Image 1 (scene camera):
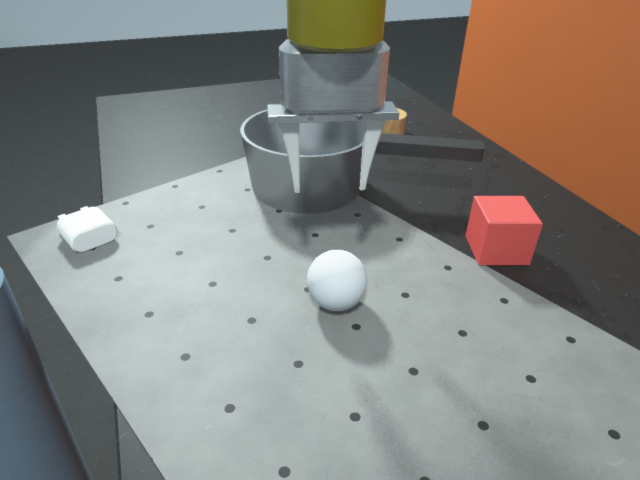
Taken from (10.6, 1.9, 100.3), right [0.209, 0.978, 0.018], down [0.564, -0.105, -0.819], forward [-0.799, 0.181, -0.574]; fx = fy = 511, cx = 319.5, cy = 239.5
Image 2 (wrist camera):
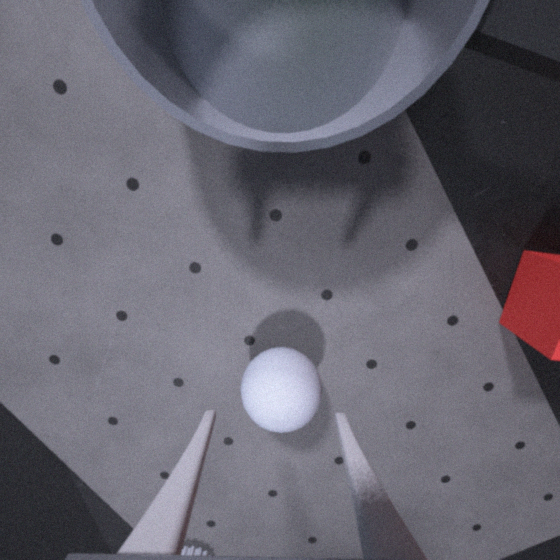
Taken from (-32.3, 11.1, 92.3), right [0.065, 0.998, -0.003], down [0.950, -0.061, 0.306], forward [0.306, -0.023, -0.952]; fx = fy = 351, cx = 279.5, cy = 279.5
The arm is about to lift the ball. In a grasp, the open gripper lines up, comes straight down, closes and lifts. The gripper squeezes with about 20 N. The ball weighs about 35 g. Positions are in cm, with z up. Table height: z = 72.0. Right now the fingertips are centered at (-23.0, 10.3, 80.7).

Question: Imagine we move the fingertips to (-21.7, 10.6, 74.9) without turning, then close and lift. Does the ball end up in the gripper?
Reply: No
